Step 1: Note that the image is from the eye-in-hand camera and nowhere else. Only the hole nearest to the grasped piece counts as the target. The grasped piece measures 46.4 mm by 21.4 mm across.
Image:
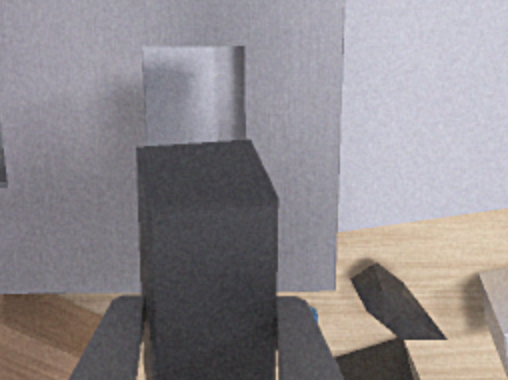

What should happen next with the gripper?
Swing the grasped piece's back end 9° left and 6° away from the camera, pivoting on its leading end. Move the grasped piece 1.5 mm left. Then guide it straight in.
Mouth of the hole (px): [196, 141]
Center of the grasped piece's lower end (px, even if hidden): [194, 252]
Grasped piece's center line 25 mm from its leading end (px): [214, 328]
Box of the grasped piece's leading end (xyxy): [140, 141, 245, 356]
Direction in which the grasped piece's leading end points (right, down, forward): [-0.16, -0.29, 0.94]
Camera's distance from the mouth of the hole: 21.8 cm
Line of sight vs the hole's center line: 29°
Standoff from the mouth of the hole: 43.3 mm
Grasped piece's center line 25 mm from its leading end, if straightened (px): [188, 340]
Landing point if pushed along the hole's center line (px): [202, 143]
